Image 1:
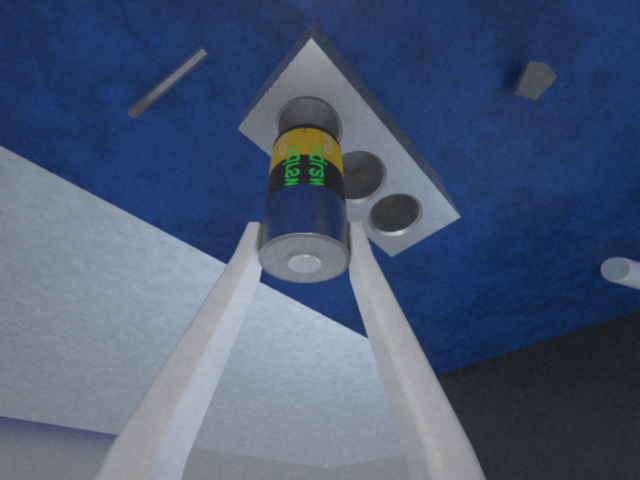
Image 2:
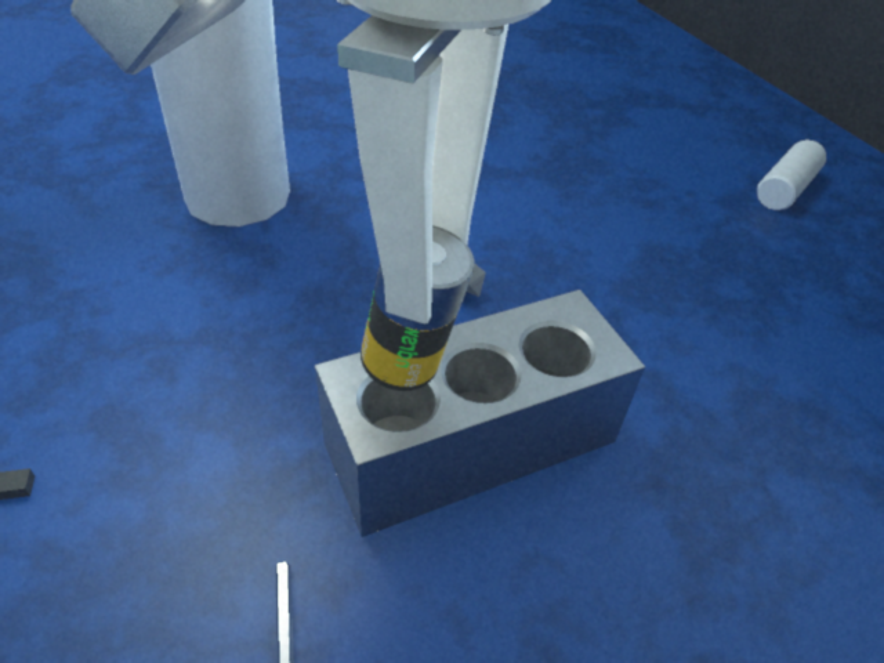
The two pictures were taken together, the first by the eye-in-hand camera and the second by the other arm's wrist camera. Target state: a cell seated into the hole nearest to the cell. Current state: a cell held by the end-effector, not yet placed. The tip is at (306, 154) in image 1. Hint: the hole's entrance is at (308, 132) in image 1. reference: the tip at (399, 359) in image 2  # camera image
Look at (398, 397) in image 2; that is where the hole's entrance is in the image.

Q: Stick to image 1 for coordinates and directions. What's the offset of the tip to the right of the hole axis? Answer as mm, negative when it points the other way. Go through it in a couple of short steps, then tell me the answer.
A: Tip at (306, 154), hole at (308, 132)
Gap along the axis ≈ 25.5 mm
Pushed straight in, it lands at (308, 132)
Its miss has a component of 0.3 px to the right
Scale that way ≈ 1.82 px/mm
Offset = 0.3 / 1.82 = 0.2 mm
Final answer: 0.2
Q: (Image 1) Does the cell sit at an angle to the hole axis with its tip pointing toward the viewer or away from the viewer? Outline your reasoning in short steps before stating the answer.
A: If it were straight, the cell would be seen about 27° from end-on
It's seen about 37° from end-on
Its tail end leans 37 - 27 = 10° away from the viewer, so its tip points toward the viewer
Final answer: toward
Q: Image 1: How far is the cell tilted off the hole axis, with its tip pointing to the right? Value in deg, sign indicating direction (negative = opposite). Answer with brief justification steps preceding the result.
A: Tip at (306, 154)
50 mm back along its center line: (305, 237)
If it were straight, that would be at (302, 220)
The difference has a component of 4.4 px to the right
At about 2.73 px/mm, that's 4.4 / 2.73 = 1.6 mm
Its tail end leans asin(1.6 / 50) = 2° that way, so its tip points to the left
Final answer: -2
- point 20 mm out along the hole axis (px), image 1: (307, 149)
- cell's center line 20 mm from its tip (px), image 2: (408, 328)
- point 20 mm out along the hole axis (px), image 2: (398, 368)
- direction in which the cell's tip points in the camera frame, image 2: [-0.22, 0.64, 0.73]
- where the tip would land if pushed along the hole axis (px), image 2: (398, 397)
